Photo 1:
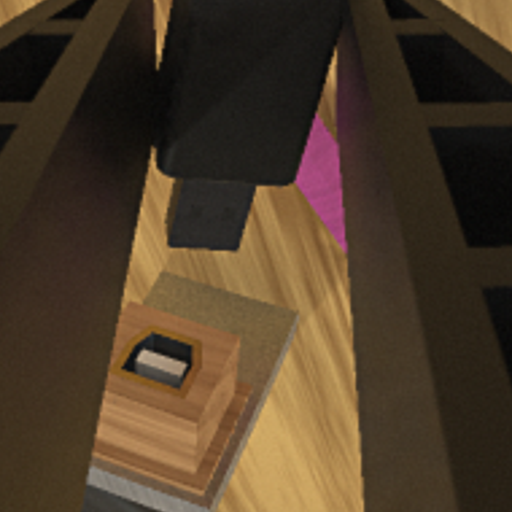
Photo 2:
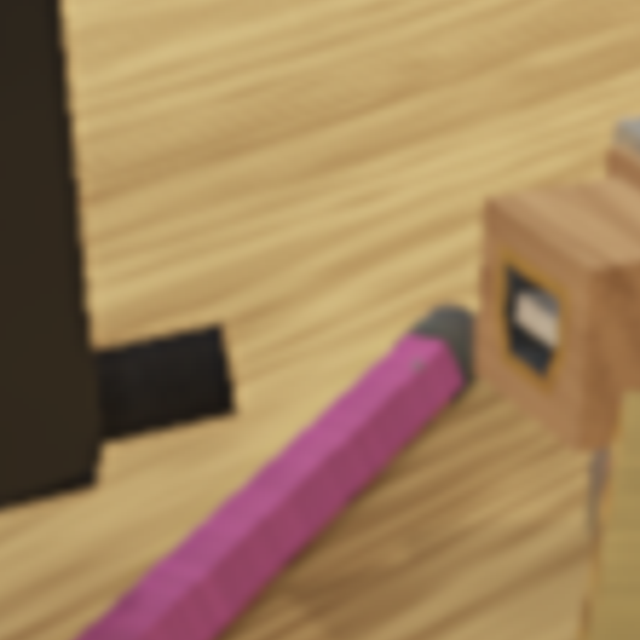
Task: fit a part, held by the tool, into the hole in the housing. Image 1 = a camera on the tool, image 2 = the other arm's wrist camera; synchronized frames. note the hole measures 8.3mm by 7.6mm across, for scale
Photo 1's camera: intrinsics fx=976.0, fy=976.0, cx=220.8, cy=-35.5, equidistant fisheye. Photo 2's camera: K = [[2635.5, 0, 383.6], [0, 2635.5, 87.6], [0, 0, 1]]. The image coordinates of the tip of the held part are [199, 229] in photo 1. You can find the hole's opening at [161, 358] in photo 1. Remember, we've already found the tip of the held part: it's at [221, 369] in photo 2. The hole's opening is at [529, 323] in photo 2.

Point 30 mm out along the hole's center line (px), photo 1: [162, 194]
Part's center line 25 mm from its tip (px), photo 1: [245, 44]
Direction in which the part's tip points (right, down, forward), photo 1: [-0.20, 0.88, 0.43]
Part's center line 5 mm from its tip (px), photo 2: [158, 383]
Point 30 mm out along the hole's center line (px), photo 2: [183, 387]
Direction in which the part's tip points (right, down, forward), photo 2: [0.93, -0.18, 0.31]
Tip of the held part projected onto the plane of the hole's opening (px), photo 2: [502, 318]
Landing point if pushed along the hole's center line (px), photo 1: [193, 361]
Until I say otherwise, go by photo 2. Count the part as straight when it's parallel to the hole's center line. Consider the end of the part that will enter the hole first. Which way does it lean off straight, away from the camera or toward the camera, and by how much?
Toward the camera, 9°
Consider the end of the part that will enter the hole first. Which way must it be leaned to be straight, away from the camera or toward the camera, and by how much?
Away from the camera, 9°
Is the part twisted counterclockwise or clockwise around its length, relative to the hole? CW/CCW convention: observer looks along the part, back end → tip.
Counterclockwise
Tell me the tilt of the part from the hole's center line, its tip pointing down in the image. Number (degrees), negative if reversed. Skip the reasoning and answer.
-2
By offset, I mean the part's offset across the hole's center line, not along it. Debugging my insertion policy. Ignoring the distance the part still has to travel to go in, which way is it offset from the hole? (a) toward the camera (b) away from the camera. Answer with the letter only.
b
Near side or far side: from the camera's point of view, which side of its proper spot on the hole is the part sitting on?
Far side
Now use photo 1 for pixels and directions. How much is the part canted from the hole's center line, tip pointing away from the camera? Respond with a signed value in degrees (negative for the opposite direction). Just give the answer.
-3
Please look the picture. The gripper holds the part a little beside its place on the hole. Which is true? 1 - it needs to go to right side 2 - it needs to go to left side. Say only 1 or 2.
2
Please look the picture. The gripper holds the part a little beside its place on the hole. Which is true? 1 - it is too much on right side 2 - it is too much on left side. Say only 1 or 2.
1
